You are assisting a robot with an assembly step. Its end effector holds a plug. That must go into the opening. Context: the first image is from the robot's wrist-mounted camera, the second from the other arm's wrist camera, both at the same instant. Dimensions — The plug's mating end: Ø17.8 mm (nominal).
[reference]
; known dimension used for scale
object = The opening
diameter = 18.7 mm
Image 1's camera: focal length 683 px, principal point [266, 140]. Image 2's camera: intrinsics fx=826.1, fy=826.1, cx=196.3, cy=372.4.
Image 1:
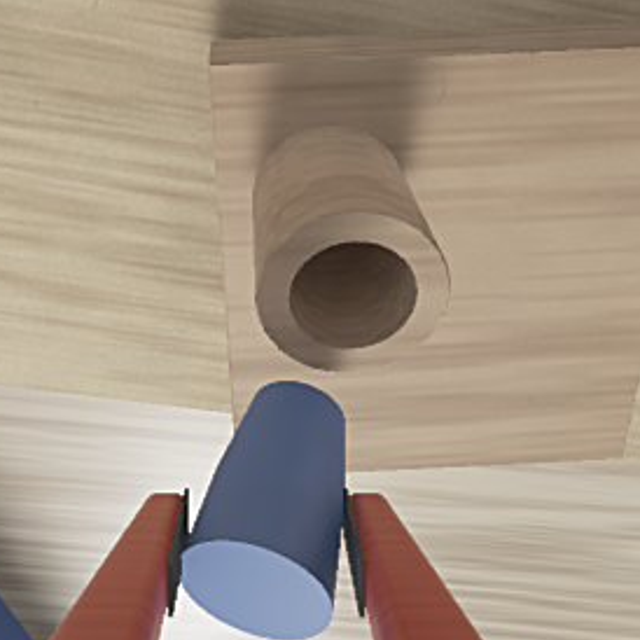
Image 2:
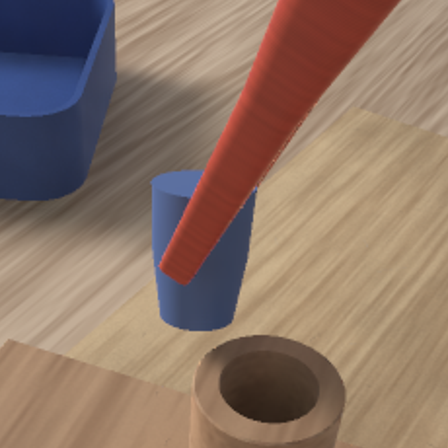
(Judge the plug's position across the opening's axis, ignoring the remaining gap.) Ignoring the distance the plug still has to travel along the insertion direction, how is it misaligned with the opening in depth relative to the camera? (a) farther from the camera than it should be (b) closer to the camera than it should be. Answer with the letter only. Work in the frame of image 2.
a
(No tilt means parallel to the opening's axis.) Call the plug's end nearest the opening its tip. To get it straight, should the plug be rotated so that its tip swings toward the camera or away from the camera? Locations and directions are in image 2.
Away from the camera
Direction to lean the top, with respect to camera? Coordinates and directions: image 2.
Toward the camera.
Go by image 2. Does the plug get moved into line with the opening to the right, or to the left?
right
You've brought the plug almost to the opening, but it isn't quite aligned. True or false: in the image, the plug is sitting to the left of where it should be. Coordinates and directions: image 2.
True
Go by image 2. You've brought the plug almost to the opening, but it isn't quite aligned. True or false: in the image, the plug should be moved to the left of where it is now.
False
